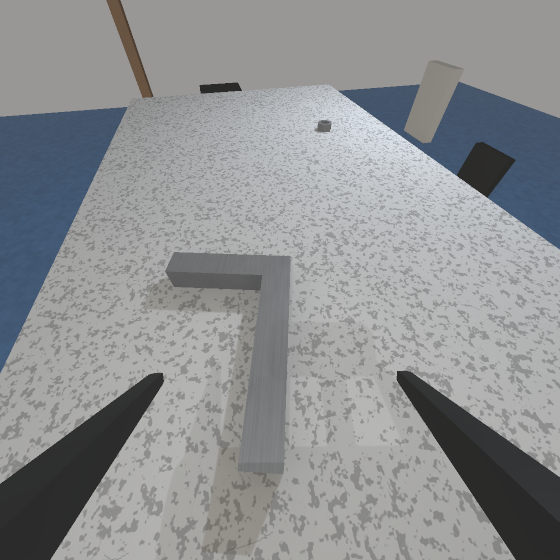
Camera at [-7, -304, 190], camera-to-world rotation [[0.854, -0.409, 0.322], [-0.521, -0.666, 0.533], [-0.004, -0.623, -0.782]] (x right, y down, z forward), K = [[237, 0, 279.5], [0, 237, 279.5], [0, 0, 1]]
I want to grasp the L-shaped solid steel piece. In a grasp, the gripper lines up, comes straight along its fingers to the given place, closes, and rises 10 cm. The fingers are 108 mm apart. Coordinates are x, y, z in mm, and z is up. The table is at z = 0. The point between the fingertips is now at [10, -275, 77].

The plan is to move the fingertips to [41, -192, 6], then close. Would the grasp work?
Yes
